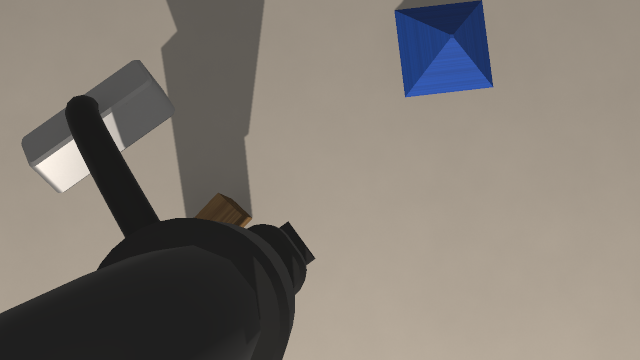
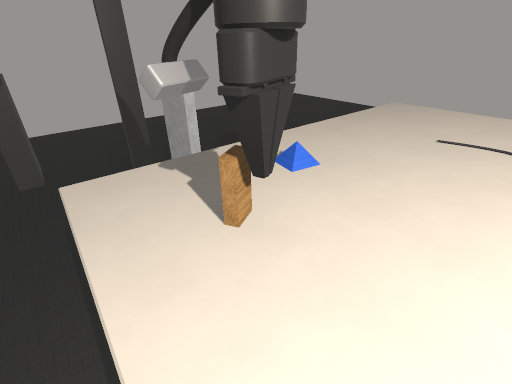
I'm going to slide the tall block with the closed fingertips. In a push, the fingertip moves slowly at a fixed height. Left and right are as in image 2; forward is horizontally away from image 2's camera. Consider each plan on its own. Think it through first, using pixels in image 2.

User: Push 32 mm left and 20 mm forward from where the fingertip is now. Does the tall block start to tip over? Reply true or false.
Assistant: Center of mass: (236, 186)
Path: (262, 175) to (230, 167)
The push is 61 mm up, and the edge of the base is 10 mm past the center of mass.
Tipping takes table friction over about 0.2, and most tables have more.
Answer: true

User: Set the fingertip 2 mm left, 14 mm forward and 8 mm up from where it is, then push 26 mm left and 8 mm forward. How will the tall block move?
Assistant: Center of mass: (236, 186)
Path: (259, 161) to (233, 158)
The push is 69 mm up, and the edge of the base is 9 mm past the center of mass.
Tipping takes table friction over about 0.1, and most tables have more.
Answer: It starts to tip over.
